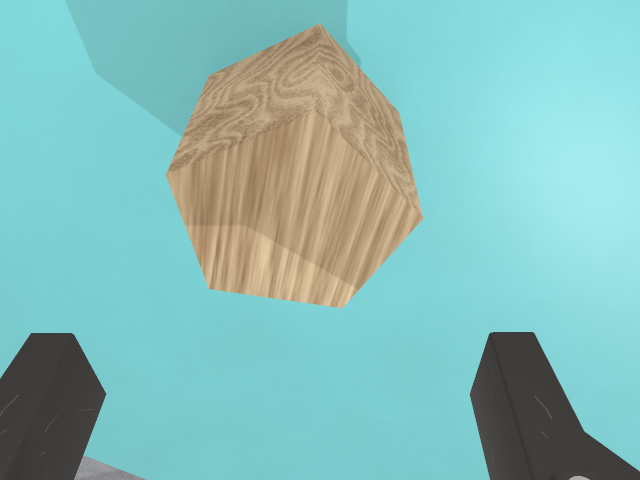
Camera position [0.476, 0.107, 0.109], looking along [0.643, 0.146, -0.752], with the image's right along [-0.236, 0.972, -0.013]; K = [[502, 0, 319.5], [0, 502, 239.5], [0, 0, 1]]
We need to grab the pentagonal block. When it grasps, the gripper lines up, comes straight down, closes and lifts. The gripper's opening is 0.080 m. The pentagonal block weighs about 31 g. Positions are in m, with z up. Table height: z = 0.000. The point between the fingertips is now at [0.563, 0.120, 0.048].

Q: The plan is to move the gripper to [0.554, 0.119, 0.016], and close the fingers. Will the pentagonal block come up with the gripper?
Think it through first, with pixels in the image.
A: Open fingertips: [133, 232] and [461, 230]
Their height above the table: 0.016 m
Way in: clear.
The fingers overlap it by 0.024 m from their tips.
Width at the pads: 0.033 m
Once gripped, the pads press on it about 20° from head-on.
Weight: about 31 g
Center of mass: [296, 168], 0.017 m horizontally from the middle of where it's gripped
The pads can hold that.
Answer: Yes.
